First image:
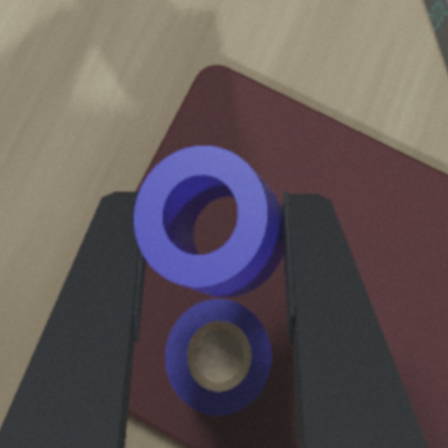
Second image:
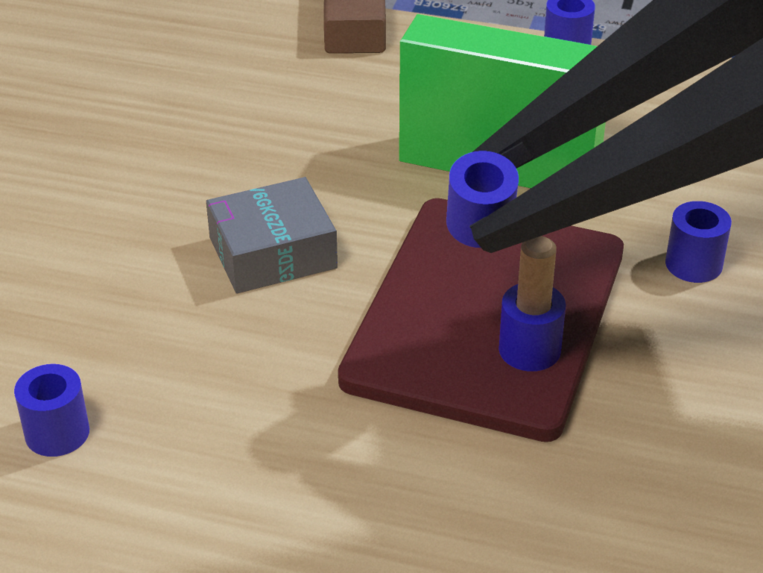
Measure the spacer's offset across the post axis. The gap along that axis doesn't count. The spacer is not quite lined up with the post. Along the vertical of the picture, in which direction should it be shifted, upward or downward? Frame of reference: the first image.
Downward
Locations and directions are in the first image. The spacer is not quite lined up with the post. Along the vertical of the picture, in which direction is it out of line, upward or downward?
Upward
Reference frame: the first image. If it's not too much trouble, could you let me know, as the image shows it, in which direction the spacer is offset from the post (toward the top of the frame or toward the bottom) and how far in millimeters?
Toward the top of the frame, 16.8 mm
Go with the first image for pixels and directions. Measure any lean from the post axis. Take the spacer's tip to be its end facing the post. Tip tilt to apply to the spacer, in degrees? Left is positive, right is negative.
+12°
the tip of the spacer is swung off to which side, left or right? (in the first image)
right
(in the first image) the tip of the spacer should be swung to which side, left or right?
left
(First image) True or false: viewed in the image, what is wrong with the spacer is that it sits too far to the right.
True
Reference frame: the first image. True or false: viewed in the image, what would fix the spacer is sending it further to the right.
False
